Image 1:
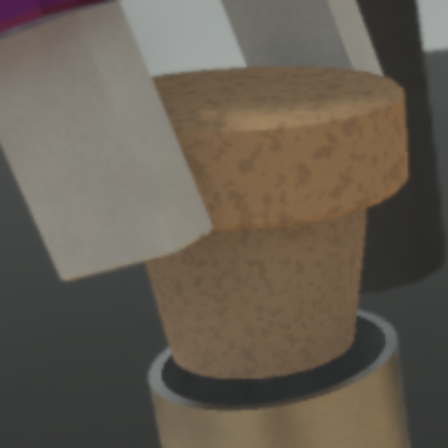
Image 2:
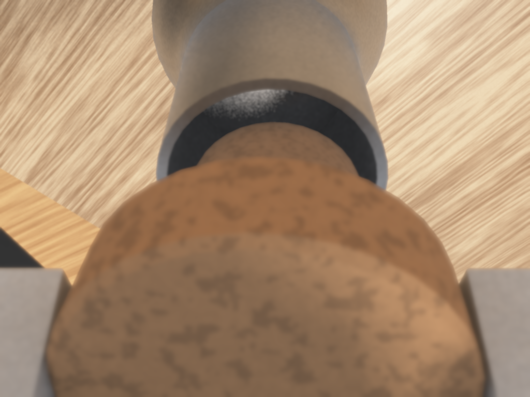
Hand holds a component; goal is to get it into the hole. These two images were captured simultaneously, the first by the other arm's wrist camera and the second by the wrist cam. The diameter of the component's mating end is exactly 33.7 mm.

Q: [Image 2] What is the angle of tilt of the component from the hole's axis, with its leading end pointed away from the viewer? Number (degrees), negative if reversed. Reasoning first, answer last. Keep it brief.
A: If it were straight, the component would be seen about 37° from end-on
It's seen about 35° from end-on
Its rear end leans 37 - 35 = 2° toward the viewer, so its leading end points away from the viewer
Final answer: 2
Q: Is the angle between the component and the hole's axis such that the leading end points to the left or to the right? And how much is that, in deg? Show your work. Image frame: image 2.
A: Leading end at (275, 197)
30 mm back along its center line: (266, 337)
If it were straight, that would be at (279, 344)
The difference has a component of 13.0 px to the left
At about 8.14 px/mm, that's 13.0 / 8.14 = 1.6 mm
Its rear end leans asin(1.6 / 30) = 3° that way, so its leading end points to the right
Final answer: right, 3°
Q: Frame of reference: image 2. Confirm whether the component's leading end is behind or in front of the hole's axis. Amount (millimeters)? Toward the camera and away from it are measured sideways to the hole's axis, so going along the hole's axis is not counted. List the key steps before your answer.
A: Image 2: leading end at (275, 197), hole at (272, 183)
Image 1: leading end at (264, 343), hole at (275, 353)
Let g be the gap along the axis, d the offset away from image 2's camera, and s the offset to the right in image 2
s ≈ 0.6 mm
In image 2 it looks 2.2 mm out along the axis: 0.59 g + 0.81 d = 2.2
In image 1 it looks 1.9 mm out along the axis: 0.92 g + 0.22 d - 0.33 s = 1.9
Solving: g = 2.0 mm, d = 1.3 mm
Final answer: behind, 1.3 mm
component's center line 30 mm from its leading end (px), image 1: (248, 156)
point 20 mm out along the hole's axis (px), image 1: (256, 234)
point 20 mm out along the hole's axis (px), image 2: (273, 269)
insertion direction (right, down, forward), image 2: [0.00, -0.61, 0.79]
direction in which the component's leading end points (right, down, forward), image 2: [0.05, -0.58, 0.82]
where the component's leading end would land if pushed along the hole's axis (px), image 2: (275, 189)
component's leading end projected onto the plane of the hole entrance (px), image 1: (266, 354)
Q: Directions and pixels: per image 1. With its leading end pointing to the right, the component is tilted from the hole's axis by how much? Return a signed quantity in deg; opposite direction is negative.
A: -4
